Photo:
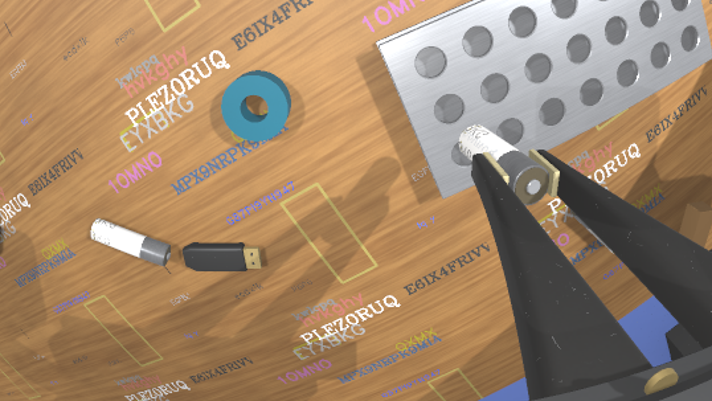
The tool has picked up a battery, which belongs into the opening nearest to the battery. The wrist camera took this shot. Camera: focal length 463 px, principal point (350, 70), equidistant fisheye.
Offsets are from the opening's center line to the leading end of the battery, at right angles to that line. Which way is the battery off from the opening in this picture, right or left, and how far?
Right, 2.2 mm
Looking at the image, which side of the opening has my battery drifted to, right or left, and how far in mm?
Right, 2.2 mm
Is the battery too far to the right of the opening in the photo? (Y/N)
Y
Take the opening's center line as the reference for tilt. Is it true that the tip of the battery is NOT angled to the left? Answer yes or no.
no
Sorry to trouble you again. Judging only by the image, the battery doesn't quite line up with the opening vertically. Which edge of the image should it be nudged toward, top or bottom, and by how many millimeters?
Top, 3.8 mm
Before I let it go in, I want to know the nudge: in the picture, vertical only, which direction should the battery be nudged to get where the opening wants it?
Up
